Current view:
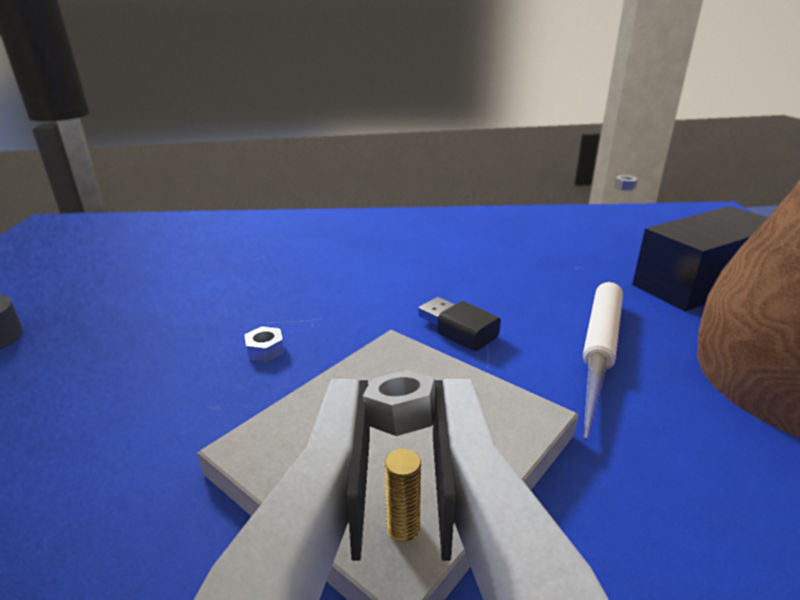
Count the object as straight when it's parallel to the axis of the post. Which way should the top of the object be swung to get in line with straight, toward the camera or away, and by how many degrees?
Toward the camera, 12°
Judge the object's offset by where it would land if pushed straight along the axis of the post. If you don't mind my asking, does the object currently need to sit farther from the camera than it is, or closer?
farther
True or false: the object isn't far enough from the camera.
True
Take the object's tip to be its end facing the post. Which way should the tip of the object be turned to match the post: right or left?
Left
